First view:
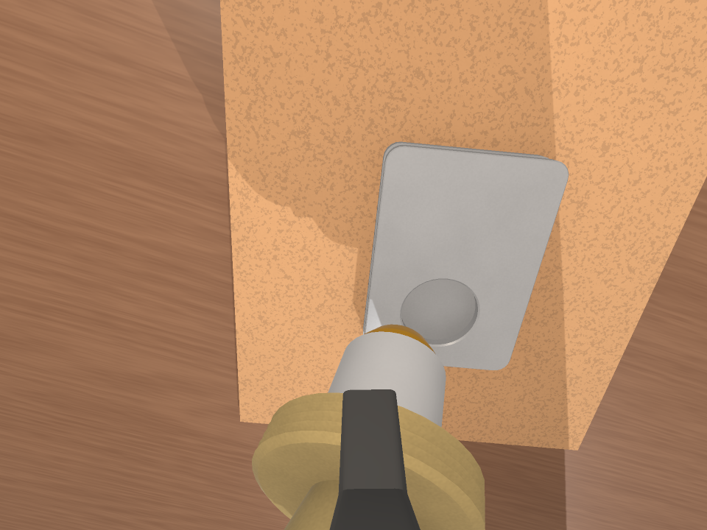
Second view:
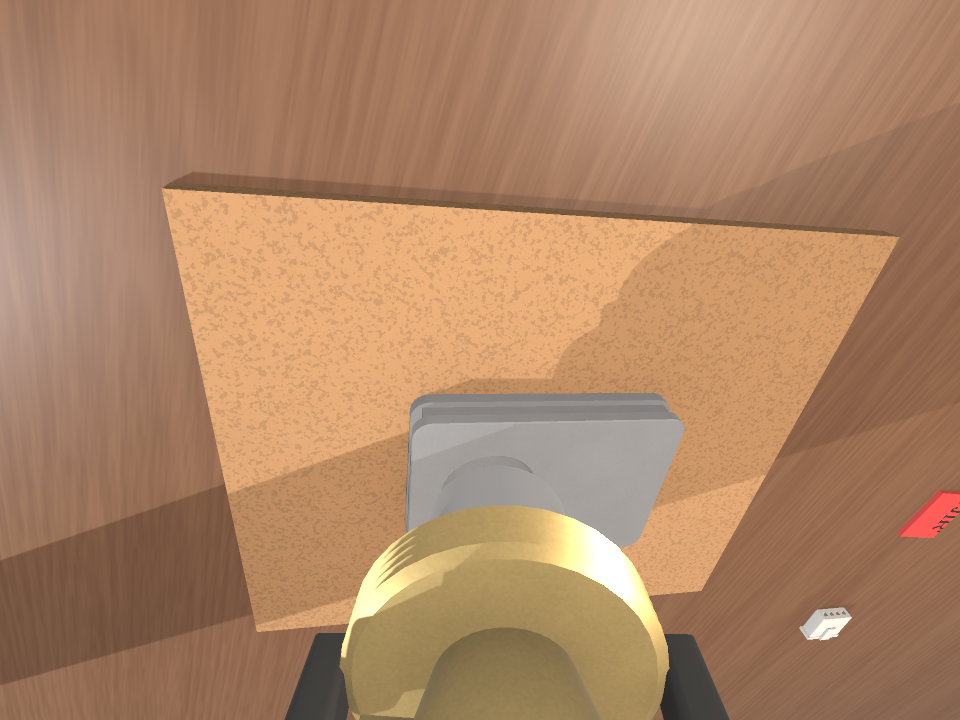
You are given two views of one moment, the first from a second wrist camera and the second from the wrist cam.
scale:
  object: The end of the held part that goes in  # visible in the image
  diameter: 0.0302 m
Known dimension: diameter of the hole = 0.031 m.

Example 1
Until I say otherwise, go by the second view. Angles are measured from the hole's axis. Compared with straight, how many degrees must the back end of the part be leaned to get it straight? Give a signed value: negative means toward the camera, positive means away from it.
+16.0°
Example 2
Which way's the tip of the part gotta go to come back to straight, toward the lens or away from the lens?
Toward
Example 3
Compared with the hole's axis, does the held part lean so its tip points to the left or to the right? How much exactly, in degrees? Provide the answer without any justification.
6.6° right
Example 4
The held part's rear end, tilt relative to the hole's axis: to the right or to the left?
left
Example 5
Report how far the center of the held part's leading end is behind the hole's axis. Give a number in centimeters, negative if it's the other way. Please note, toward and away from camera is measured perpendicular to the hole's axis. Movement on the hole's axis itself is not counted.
-1.9
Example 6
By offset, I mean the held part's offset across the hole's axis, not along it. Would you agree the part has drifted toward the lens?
Yes
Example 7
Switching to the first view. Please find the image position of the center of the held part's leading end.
[398, 348]
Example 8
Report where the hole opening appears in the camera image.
[439, 314]
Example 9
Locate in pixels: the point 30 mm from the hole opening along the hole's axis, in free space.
[456, 361]
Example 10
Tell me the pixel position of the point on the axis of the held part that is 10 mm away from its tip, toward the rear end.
[392, 369]
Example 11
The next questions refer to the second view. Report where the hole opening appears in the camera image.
[488, 492]
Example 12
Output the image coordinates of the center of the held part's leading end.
[496, 501]
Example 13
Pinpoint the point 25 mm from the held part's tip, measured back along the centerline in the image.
[498, 564]
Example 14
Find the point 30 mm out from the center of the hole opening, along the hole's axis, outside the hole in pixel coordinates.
[507, 572]
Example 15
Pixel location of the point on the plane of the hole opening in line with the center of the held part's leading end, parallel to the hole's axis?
[483, 451]
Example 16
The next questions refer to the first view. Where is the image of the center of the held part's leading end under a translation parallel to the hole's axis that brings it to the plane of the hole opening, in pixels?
[393, 318]
